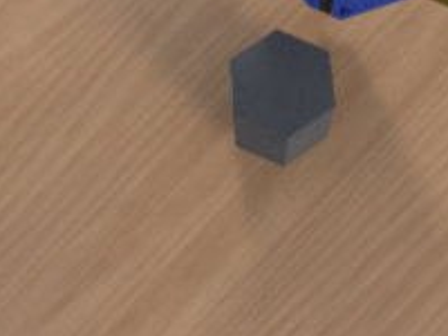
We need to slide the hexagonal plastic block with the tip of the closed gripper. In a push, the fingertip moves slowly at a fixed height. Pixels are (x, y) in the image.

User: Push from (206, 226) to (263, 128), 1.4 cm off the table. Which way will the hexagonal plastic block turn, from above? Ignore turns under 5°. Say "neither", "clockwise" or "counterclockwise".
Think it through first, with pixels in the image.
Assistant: In the image, it goes mostly up.
The center of mass is at (280, 100).
The push's line passes through the center of mass.
Pushing up, through the center of mass, slides it with almost no turn.
Answer: neither
